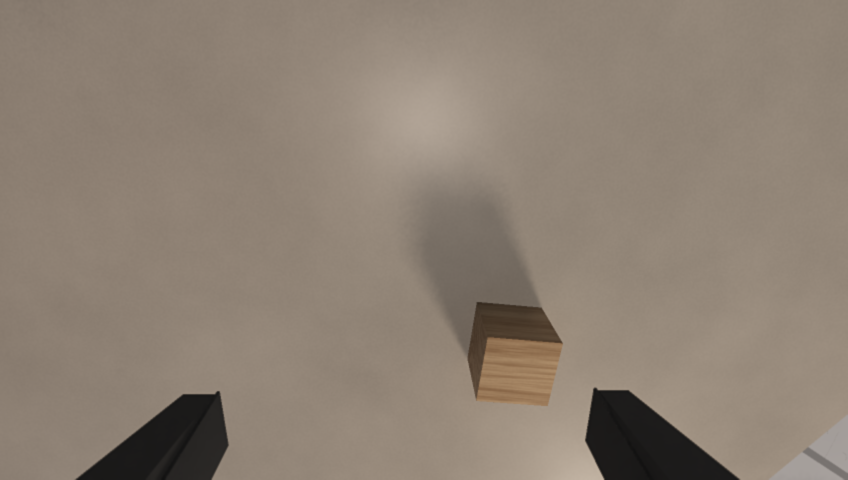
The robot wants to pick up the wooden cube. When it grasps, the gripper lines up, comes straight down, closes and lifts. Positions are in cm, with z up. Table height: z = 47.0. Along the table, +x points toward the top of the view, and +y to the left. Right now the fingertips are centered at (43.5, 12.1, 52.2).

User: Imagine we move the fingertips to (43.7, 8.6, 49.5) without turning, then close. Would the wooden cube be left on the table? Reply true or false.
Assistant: true

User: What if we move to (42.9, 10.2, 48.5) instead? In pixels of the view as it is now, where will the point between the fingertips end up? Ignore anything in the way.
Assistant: (467, 352)

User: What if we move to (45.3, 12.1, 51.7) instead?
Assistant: (408, 340)
